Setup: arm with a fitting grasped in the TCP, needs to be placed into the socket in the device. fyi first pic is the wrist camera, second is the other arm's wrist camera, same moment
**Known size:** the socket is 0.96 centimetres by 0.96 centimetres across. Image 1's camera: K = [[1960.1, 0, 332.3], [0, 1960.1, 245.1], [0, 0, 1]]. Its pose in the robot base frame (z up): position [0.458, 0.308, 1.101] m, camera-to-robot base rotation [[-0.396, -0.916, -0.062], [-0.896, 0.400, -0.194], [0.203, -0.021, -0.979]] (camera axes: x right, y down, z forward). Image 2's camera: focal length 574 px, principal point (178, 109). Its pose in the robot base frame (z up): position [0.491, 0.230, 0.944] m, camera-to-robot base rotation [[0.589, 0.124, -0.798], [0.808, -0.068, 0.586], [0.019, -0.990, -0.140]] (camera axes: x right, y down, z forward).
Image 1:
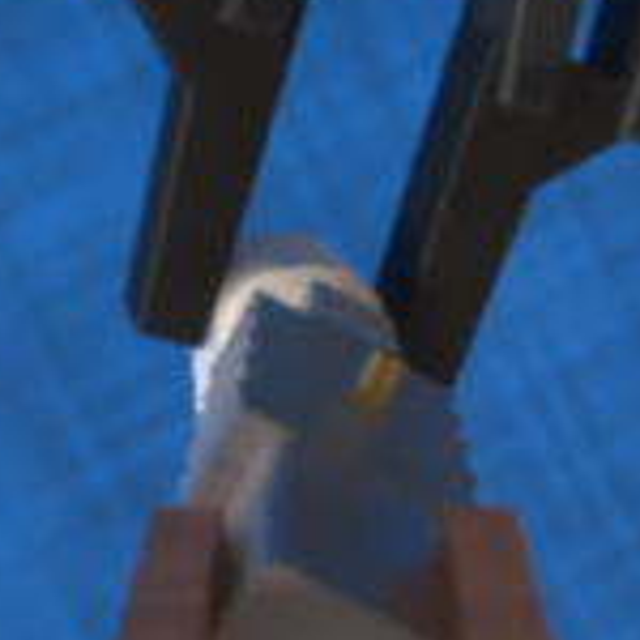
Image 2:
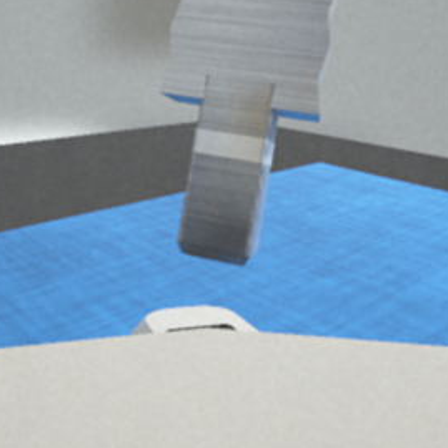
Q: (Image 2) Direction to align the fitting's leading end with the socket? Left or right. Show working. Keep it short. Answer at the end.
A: Tip at (216, 256), socket at (207, 336)
Gap along the axis ≈ 11.5 mm
Pushed straight in, it lands at (218, 349)
Its miss has a component of 11.2 px right
Scale that way ≈ 7.69 px/mm
Offset = 11.2 / 7.69 = 1.5 mm
Answer: Left

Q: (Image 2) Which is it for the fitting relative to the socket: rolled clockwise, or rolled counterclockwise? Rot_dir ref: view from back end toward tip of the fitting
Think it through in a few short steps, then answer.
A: Across its tip, its midline runs from (186, 250) to (247, 263)
Matched to the socket, that would run from (187, 252) to (245, 260)
So it's rolled about 29° clockwise
Answer: Clockwise

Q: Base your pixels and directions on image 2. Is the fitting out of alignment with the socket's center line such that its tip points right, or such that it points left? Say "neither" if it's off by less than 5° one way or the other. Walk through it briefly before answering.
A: Tip at (216, 256)
30 mm back along its center line: (254, 29)
If it were straight, that would be at (210, 25)
The difference has a component of 43.5 px right
At about 7.62 px/mm, that's 43.5 / 7.62 = 5.7 mm
Its back end leans asin(5.7 / 30) = 11° that way, so its tip points left
Answer: Left

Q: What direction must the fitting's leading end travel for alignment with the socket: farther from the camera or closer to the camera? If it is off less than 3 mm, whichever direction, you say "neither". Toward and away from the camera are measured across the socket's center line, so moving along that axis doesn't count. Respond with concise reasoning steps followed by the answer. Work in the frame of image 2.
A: Image 2: tip at (216, 256), socket at (207, 336)
Image 1: tip at (332, 337), socket at (310, 358)
Let g be the gap along the axis, d the offset away from image 2's camera, and s the offset to the right in image 2
s ≈ 1.5 mm
In image 2 it looks 9.5 mm out along the axis: 0.95 g + 0.3 d = 9.5
In image 1 it looks 3.0 mm across the axis (right is positive): -0.79 d - 0.62 s = 3.0
Solving: g = 11.6 mm, d = -5.0 mm
Answer: Farther

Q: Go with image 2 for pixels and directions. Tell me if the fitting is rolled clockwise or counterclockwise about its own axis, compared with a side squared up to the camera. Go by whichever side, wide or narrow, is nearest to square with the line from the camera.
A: Clockwise

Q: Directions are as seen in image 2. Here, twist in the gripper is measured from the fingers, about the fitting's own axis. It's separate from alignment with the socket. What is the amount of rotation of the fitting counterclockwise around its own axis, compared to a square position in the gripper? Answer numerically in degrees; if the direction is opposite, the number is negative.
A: -29
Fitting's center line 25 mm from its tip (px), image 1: (332, 401)
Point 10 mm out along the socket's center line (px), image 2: (205, 261)
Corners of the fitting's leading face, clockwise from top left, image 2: (179, 253), (193, 247), (250, 259), (242, 267)
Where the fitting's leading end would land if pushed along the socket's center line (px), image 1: (311, 310)
